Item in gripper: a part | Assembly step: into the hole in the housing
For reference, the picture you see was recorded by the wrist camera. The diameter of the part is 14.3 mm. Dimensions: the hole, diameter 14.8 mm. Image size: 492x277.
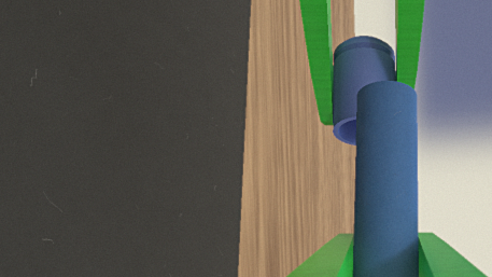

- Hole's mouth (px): (365, 131)
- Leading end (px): (387, 97)
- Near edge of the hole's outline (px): (364, 118)
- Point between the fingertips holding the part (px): (385, 251)
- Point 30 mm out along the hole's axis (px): (366, 237)

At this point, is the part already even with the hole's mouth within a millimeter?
Yes
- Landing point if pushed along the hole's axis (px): (386, 94)
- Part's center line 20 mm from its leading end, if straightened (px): (389, 175)

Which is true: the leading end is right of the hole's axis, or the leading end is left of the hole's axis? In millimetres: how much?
6 mm right

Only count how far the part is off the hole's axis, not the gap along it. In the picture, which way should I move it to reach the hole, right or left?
left

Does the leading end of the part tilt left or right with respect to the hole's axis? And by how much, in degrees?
2 degrees right

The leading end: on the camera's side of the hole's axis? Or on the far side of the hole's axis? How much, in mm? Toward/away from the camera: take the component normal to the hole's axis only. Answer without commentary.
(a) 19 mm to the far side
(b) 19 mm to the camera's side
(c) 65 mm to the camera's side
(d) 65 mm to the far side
b

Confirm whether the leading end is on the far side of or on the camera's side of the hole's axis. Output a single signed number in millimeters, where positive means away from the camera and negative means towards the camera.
-19
